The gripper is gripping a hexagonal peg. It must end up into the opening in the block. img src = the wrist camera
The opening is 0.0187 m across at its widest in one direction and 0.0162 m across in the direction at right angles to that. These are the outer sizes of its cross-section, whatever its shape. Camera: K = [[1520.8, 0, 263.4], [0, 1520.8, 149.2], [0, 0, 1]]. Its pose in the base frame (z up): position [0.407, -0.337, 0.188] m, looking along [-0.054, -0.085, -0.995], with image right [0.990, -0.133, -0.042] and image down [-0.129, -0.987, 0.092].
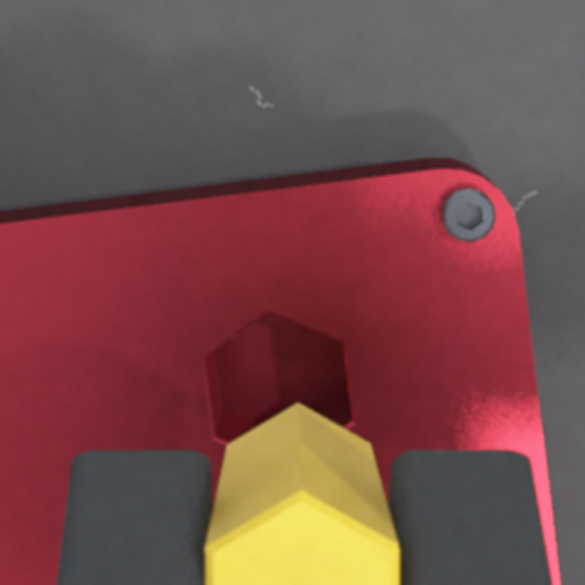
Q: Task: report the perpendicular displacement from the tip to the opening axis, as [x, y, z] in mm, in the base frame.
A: [-2.7, 2.5, 0.0]
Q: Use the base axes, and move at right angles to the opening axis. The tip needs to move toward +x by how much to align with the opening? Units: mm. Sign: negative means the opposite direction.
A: -3
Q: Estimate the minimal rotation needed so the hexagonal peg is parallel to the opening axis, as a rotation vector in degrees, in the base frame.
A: [5, -2, 0]
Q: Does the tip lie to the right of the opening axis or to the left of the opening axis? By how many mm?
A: Right, 3 mm
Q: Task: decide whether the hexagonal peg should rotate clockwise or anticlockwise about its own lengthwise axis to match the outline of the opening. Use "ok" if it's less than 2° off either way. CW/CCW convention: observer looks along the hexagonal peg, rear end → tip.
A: Anticlockwise
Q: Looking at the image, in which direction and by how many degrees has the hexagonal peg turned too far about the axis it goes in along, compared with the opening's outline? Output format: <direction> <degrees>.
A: clockwise 6
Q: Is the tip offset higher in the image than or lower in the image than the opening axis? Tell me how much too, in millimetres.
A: Lower, 2 mm
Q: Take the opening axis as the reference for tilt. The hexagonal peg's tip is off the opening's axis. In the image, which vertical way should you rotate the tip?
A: Up
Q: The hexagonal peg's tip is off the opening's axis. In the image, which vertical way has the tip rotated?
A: Down
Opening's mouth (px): (278, 390)
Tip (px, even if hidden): (299, 484)
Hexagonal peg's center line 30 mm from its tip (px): (301, 568)
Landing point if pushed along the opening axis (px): (303, 408)
